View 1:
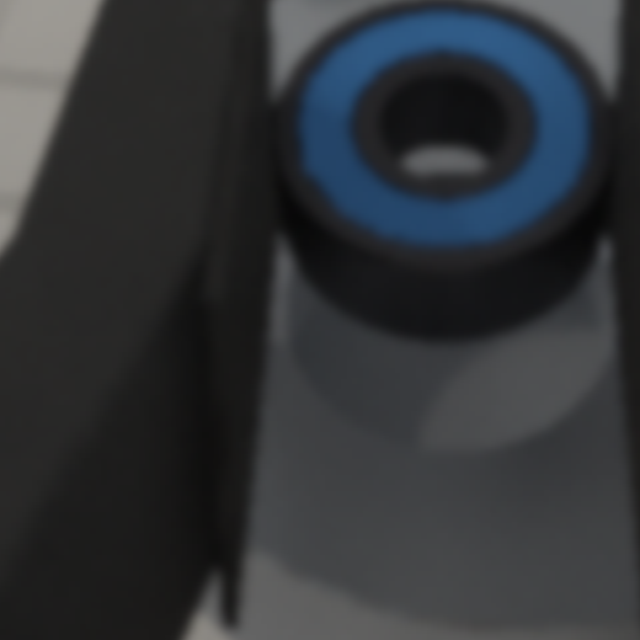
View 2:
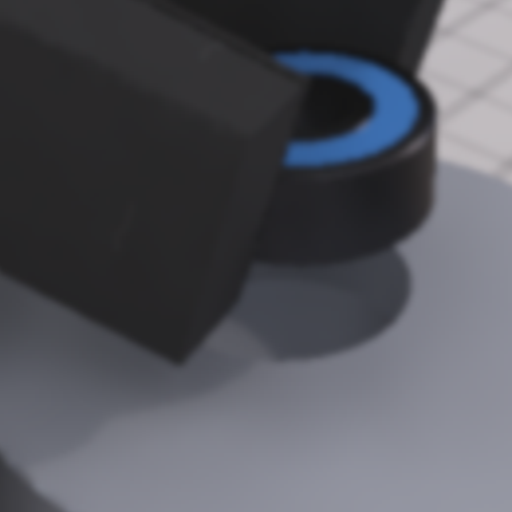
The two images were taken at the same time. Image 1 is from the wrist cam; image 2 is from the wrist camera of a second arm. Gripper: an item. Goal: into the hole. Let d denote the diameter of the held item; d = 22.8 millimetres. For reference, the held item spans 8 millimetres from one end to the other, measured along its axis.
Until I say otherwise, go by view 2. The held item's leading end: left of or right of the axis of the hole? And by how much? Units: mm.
Right, 2 mm
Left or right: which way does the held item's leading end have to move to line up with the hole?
Left
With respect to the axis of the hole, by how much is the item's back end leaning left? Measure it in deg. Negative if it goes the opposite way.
1
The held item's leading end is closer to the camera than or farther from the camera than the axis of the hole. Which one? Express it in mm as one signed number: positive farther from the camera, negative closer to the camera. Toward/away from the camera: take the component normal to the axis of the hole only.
0
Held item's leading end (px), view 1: (443, 199)
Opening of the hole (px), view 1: (450, 303)
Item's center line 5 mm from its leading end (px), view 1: (443, 155)
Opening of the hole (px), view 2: (280, 278)
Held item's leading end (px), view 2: (303, 191)
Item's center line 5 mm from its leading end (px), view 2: (302, 141)
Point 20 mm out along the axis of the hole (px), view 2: (281, 82)
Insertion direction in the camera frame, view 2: [-0.02, 0.86, 0.50]
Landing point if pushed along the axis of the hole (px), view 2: (301, 281)
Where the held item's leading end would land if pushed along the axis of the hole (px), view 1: (443, 281)
